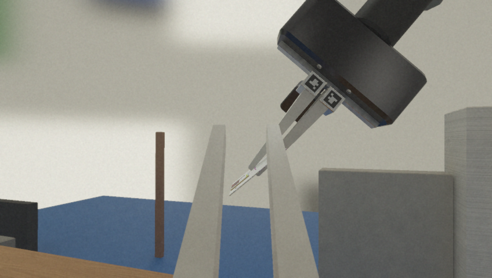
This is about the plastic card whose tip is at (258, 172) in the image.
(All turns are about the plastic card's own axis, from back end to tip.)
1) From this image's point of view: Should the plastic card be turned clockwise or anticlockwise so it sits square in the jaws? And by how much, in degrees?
anticlockwise, 10°
